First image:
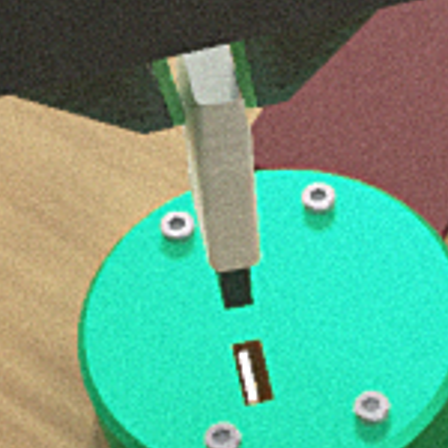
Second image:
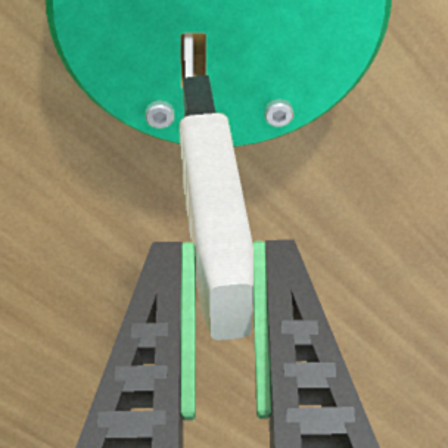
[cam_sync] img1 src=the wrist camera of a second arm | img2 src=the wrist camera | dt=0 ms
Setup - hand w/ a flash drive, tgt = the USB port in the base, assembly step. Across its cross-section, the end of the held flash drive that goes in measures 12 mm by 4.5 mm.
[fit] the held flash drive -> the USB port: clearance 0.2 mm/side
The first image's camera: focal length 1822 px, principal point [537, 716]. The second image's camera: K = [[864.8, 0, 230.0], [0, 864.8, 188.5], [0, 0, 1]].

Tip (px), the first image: [231, 276]
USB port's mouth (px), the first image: [252, 371]
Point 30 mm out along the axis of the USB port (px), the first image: [221, 250]
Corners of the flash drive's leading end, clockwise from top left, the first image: [208, 246], [237, 241], [254, 306], [224, 311]
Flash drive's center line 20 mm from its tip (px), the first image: [222, 191]
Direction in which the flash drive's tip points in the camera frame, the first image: [-0.09, 0.38, 0.92]
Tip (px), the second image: [196, 103]
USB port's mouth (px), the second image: [193, 61]
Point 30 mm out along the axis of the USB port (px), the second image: [195, 161]
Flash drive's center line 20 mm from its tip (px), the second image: [210, 184]
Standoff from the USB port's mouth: 19.1 mm
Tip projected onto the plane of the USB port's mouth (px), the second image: [195, 43]
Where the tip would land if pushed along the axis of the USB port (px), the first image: [250, 351]

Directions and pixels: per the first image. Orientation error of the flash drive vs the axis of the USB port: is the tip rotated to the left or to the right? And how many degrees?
5° left

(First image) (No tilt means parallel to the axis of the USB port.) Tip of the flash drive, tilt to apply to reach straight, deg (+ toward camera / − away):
4°

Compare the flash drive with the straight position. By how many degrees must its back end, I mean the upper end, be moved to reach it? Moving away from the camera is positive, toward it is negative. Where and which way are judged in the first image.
+4°

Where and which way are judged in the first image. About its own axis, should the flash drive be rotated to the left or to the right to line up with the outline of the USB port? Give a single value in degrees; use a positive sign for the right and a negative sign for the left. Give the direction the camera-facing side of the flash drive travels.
-1

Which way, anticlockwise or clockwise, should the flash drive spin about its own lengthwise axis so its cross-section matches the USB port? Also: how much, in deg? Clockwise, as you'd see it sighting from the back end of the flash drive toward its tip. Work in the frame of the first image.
1° clockwise

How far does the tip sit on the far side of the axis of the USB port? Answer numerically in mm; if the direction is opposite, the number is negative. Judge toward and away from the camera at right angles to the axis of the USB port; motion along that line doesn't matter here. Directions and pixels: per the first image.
4.0

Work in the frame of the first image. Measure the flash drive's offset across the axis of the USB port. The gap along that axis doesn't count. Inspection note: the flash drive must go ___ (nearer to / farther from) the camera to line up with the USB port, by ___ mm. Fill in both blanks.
Nearer to, 4.0 mm

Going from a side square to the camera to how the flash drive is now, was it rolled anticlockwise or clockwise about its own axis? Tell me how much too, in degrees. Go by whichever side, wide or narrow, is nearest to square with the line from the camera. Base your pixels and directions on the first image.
7° anticlockwise

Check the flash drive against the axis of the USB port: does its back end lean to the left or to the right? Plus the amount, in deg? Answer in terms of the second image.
5° right

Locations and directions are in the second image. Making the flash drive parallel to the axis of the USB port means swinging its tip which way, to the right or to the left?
Right

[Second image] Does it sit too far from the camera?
No.

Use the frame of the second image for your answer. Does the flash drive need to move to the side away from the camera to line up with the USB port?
Yes
